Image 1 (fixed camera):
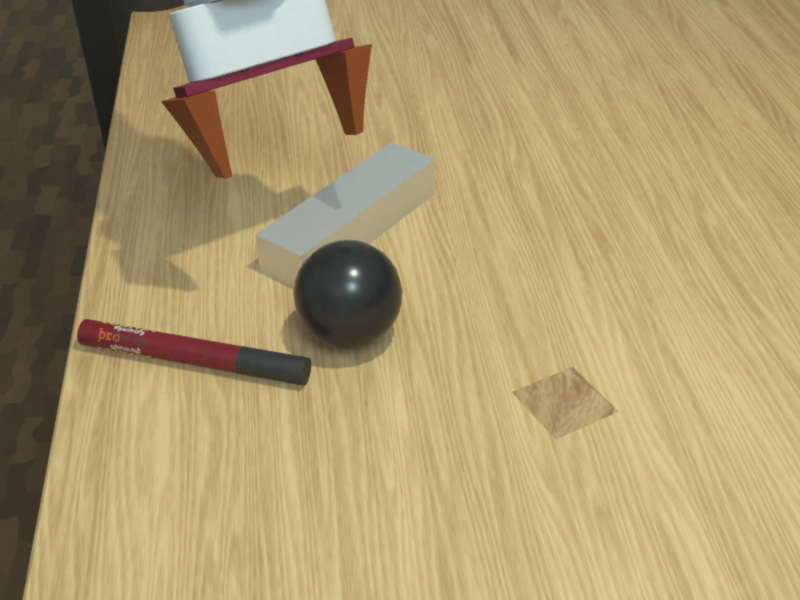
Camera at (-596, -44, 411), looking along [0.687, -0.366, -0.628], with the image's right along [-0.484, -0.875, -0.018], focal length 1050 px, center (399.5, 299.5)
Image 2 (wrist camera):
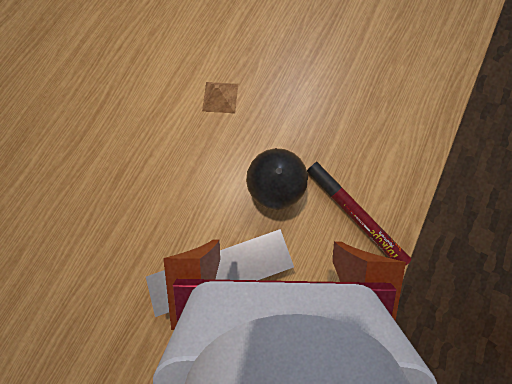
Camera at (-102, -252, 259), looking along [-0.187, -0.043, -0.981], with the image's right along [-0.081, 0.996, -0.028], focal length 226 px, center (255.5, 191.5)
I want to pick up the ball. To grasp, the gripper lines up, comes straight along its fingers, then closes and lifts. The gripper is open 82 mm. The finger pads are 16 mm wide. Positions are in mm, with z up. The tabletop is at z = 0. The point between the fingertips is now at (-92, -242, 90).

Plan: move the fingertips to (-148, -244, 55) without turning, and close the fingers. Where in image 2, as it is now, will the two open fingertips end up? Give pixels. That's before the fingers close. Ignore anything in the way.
(230, 185) and (319, 185)

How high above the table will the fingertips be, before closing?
55 mm

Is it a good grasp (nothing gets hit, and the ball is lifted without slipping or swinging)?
No
